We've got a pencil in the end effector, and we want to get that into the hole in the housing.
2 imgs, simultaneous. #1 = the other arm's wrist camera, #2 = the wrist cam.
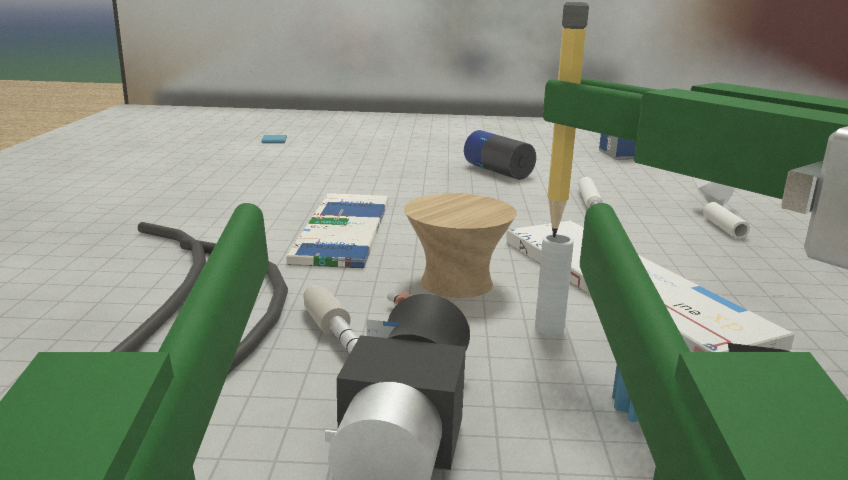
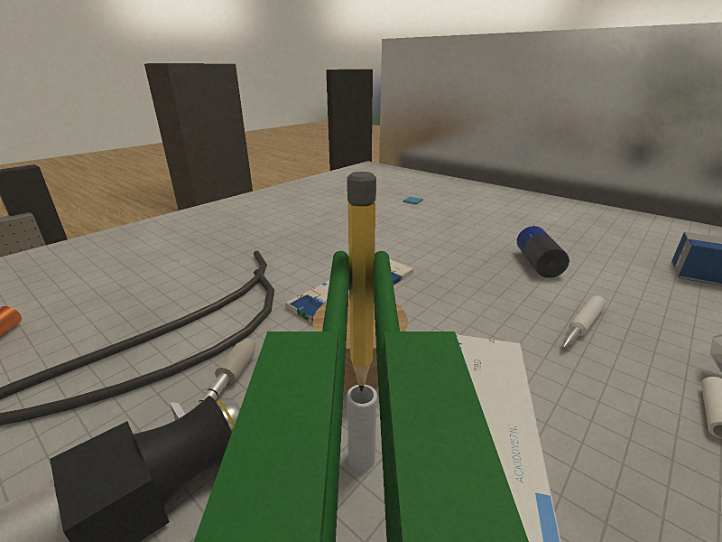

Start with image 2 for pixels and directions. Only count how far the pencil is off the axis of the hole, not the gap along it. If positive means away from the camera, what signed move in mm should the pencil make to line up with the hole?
-1.9 mm
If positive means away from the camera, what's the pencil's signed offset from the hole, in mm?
+1.9 mm
